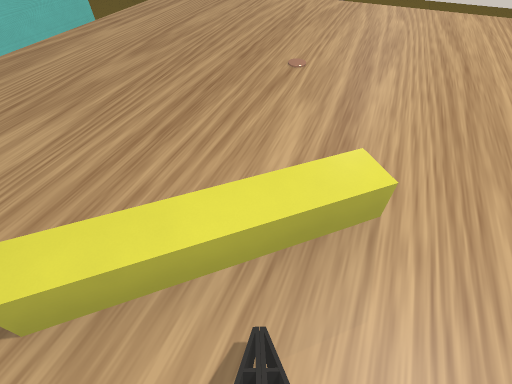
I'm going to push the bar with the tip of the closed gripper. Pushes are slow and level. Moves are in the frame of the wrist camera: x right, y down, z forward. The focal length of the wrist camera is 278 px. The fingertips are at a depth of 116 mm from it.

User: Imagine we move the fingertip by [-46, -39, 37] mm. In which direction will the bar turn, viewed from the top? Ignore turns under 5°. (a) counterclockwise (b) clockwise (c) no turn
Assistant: b

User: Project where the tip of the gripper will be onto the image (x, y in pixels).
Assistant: [175, 231]

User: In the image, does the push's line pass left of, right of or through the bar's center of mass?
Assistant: Left of it
